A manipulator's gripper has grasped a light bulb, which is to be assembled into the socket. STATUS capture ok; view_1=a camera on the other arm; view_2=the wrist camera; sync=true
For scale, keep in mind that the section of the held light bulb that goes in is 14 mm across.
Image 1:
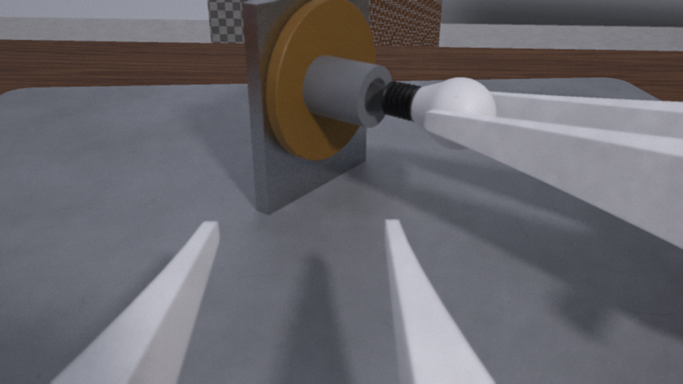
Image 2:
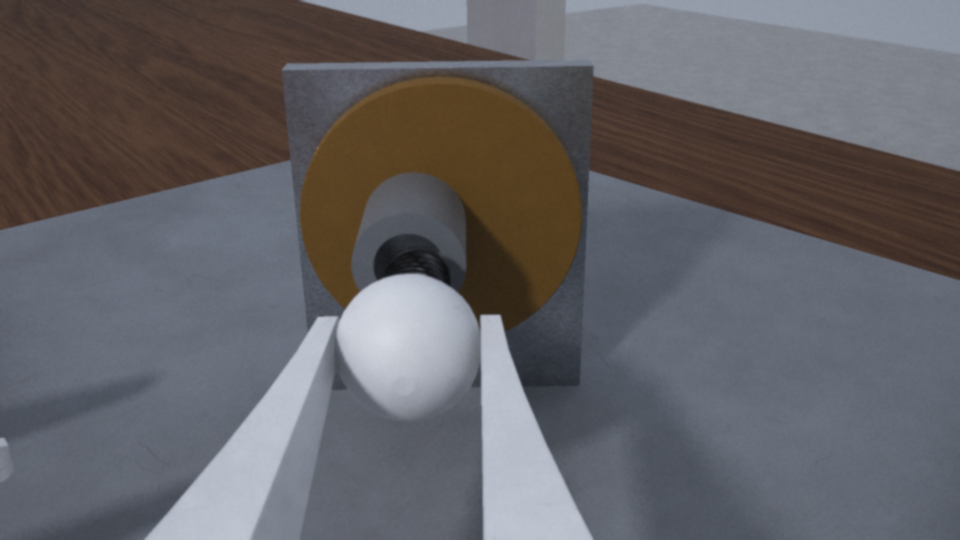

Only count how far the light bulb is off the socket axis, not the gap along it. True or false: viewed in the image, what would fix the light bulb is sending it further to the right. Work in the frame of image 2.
False
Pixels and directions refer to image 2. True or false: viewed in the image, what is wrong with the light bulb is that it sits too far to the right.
True
